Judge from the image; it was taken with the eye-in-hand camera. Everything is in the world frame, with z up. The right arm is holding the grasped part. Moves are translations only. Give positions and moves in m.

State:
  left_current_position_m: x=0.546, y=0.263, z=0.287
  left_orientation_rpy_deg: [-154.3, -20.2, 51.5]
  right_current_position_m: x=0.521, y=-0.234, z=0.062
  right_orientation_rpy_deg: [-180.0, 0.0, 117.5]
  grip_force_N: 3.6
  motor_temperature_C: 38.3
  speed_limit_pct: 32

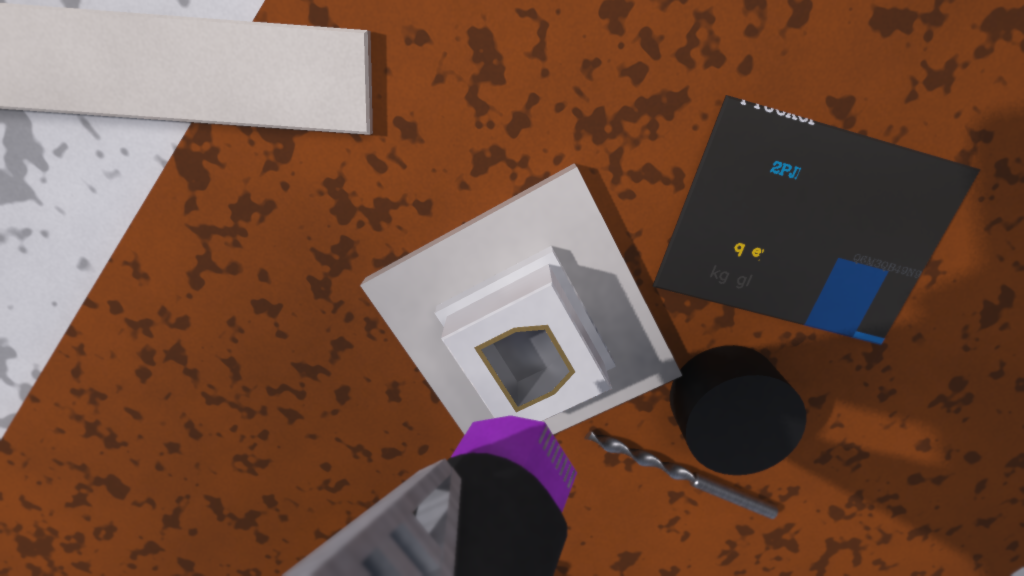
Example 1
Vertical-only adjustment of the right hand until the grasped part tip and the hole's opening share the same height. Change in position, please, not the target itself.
x=0.000, y=0.000, z=-0.026
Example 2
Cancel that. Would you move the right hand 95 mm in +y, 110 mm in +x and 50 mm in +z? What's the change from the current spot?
x=0.110, y=0.095, z=0.050
